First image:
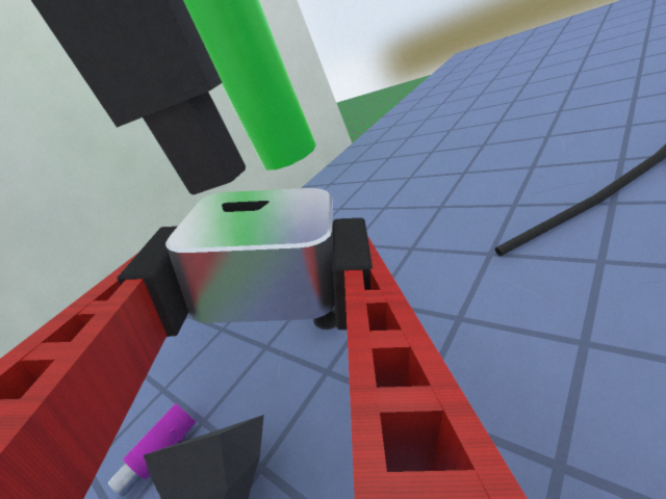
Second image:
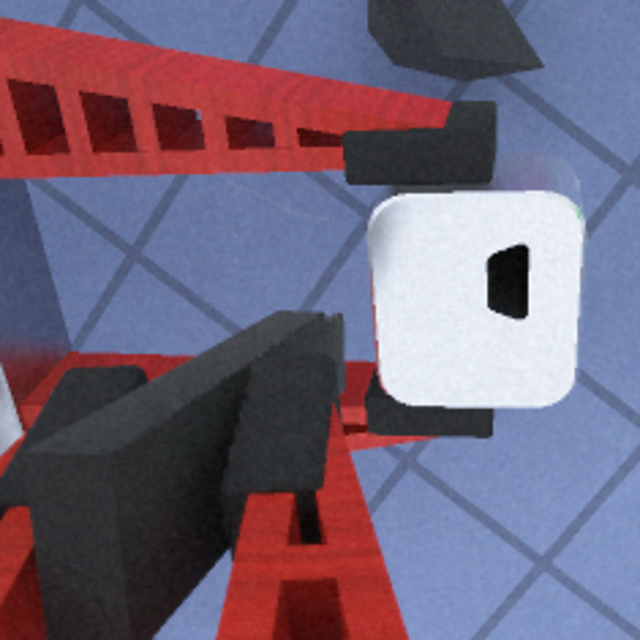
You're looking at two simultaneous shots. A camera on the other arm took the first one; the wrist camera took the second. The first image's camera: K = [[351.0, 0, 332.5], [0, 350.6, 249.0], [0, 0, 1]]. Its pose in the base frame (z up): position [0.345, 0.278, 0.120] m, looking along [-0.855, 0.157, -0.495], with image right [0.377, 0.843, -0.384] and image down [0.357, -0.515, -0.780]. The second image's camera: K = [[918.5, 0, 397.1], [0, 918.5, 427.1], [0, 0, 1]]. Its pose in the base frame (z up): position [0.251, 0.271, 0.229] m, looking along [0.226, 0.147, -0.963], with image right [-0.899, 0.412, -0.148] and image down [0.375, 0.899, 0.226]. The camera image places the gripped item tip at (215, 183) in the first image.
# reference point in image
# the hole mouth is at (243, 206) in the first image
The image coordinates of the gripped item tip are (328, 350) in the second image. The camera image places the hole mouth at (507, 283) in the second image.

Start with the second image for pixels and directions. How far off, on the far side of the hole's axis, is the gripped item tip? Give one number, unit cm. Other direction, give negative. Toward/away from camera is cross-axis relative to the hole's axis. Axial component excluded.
0.86

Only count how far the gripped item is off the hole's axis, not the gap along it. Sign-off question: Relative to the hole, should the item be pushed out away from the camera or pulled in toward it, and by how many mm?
In toward the camera, 8.6 mm

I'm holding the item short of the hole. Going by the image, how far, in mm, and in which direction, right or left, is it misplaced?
22.7 mm, left

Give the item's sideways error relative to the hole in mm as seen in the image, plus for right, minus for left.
-22.7 mm

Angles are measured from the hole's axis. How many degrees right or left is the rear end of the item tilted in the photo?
7° left.

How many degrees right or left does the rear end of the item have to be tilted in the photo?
7° right.

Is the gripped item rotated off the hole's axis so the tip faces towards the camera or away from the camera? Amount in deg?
15 degrees away

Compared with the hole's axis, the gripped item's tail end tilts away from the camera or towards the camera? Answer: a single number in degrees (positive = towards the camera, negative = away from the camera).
15
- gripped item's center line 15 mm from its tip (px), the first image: (162, 89)
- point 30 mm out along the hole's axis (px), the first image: (216, 69)
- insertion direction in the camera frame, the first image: [0.05, 0.86, 0.51]
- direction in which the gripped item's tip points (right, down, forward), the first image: [0.32, 0.78, 0.53]
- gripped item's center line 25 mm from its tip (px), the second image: (272, 397)
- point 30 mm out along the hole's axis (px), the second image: (505, 387)
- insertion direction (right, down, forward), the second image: [0.11, -0.54, 0.84]
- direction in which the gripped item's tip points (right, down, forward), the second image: [0.18, -0.29, 0.94]
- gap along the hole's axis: 1.46 cm
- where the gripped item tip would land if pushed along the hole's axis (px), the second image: (345, 304)
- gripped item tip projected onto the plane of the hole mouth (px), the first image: (233, 258)
